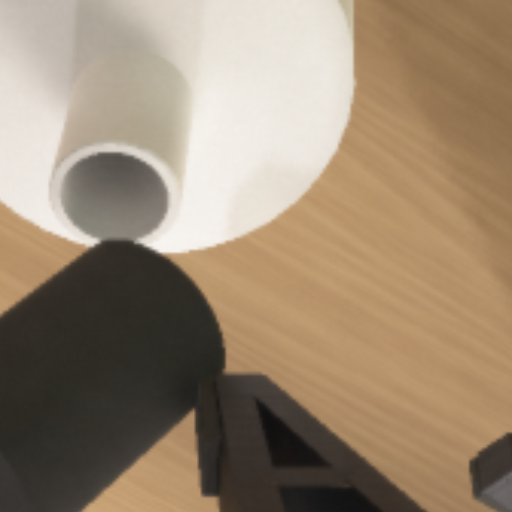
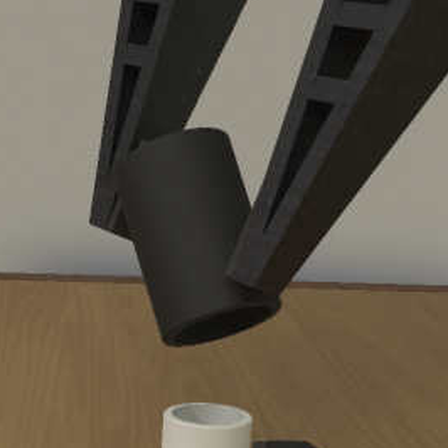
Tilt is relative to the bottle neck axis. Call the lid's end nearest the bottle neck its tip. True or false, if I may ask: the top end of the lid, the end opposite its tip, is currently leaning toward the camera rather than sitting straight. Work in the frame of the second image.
False
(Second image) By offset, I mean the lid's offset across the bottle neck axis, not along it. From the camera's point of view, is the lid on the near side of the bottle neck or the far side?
The near side.
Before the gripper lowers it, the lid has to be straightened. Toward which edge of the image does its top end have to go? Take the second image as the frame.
Right
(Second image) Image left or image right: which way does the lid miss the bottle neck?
Image right
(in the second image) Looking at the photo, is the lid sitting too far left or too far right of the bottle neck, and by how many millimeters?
Too far right, 1.1 mm
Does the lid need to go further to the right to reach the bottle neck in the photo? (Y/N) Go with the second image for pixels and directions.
N
